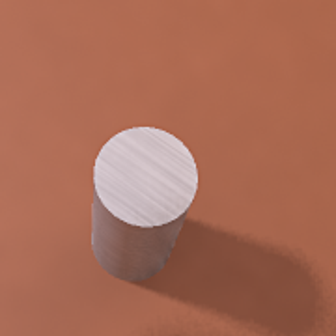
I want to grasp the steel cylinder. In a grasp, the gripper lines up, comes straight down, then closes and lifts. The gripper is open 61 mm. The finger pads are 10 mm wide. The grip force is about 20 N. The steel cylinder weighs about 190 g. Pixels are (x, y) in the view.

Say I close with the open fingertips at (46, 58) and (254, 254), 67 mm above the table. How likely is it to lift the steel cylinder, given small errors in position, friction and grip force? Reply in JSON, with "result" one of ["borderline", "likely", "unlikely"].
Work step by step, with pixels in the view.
Way in: clear.
Between the pads: nothing. They close 10 mm short of it.
Answer: {"result": "unlikely"}
